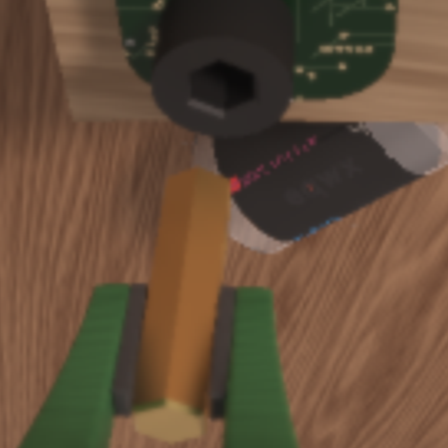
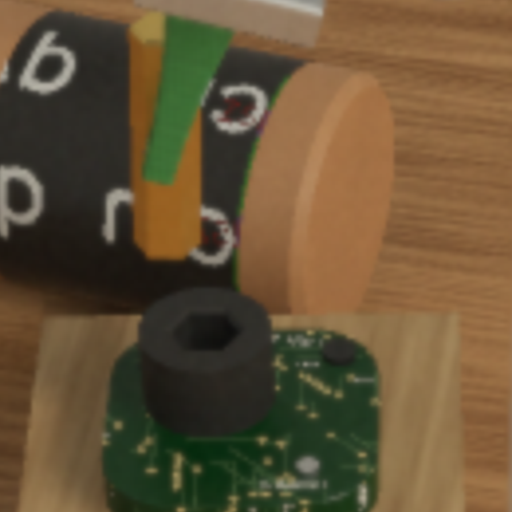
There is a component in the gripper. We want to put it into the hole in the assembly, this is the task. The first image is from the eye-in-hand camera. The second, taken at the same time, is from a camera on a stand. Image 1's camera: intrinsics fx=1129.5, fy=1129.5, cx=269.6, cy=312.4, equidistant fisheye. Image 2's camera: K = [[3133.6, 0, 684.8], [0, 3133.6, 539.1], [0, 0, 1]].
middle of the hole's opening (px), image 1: [221, 89]

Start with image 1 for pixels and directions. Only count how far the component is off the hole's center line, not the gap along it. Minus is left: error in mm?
-2 mm

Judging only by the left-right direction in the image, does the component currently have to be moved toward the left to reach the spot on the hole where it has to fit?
No
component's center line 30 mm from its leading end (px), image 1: [175, 371]
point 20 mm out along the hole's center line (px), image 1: [212, 198]
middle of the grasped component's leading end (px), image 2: [167, 244]
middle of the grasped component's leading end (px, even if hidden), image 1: [199, 188]
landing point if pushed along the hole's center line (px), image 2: [174, 319]
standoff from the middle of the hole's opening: 14 mm

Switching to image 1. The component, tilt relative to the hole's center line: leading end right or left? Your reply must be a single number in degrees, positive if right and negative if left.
2

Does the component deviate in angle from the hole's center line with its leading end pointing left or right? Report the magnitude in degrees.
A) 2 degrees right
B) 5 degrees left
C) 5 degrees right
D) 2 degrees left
A
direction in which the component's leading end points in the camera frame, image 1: [0.06, -0.80, 0.59]
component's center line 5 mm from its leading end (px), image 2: [167, 216]
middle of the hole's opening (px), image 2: [205, 329]
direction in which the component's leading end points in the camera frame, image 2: [-0.10, 0.75, 0.65]
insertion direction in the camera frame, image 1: [0.03, -0.84, 0.55]
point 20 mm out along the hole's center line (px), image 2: [196, 222]

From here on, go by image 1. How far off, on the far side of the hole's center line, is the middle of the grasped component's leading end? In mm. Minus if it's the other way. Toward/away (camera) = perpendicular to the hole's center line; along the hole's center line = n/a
5

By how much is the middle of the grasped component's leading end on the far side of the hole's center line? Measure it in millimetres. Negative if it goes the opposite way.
5
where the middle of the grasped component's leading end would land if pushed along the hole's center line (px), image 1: [206, 112]
